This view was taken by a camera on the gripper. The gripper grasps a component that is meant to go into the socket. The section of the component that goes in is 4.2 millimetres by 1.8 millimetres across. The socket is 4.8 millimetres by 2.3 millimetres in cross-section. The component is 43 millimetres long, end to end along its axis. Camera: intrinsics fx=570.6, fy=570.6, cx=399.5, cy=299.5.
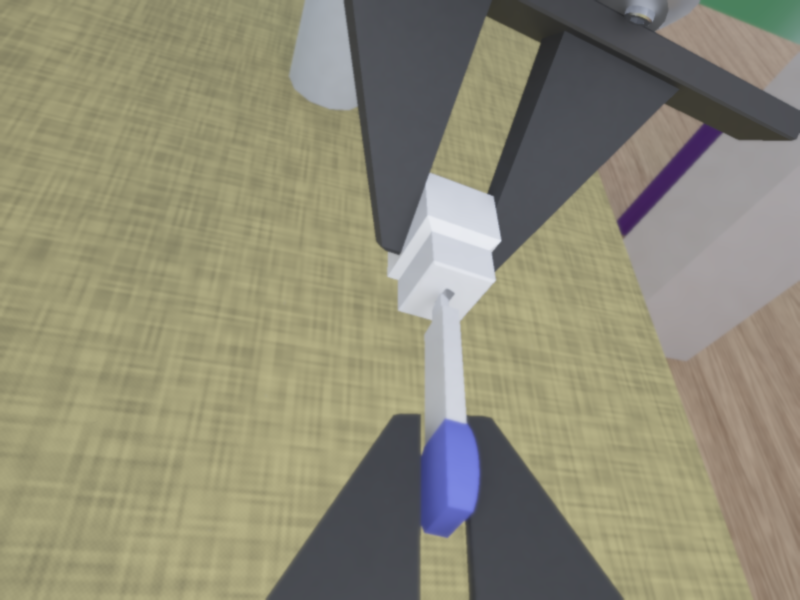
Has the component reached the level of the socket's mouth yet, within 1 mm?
Yes
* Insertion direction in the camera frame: [-0.01, -0.77, 0.64]
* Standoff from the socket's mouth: 0.3 mm

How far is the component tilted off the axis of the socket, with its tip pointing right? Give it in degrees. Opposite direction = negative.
1

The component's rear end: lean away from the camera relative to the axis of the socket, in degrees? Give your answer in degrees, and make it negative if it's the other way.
-9

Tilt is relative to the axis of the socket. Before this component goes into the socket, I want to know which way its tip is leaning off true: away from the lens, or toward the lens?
Away from the lens
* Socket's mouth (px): (445, 297)
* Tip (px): (440, 296)

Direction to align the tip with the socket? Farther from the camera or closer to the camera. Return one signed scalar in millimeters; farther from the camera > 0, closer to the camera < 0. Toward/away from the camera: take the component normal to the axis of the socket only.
0.7

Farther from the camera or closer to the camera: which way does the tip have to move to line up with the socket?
Farther
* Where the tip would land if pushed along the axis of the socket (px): (440, 295)
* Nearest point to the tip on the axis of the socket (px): (445, 298)
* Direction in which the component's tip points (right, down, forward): [0.03, -0.66, 0.75]
